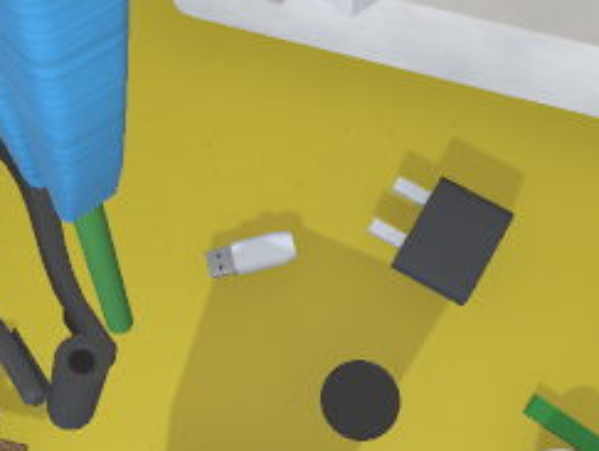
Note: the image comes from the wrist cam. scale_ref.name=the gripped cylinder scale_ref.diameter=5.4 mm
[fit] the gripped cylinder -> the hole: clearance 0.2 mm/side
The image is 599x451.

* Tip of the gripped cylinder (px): [120, 322]
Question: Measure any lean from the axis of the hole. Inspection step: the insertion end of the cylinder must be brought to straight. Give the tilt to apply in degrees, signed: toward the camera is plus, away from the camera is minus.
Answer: -2°
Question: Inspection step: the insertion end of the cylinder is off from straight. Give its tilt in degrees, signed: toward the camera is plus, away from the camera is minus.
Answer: 2°
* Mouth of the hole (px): [82, 359]
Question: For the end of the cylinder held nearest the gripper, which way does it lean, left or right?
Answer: left
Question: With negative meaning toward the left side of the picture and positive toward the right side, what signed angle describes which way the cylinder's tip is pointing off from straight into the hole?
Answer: +16°
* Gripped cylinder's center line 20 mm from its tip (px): [105, 271]
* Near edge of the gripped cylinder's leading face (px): [116, 334]
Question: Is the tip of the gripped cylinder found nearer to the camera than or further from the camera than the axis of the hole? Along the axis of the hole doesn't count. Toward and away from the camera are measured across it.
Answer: Further
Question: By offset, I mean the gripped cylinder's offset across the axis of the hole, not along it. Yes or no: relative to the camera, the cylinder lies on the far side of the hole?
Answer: Yes
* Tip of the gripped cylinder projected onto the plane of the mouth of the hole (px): [108, 359]
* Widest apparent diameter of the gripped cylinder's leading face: 27 px
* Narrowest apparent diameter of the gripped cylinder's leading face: 23 px
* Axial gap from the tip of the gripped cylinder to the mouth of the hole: 22.0 mm
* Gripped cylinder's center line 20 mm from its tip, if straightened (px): [133, 280]
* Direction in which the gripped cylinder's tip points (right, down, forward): [0.00, 0.57, 0.82]
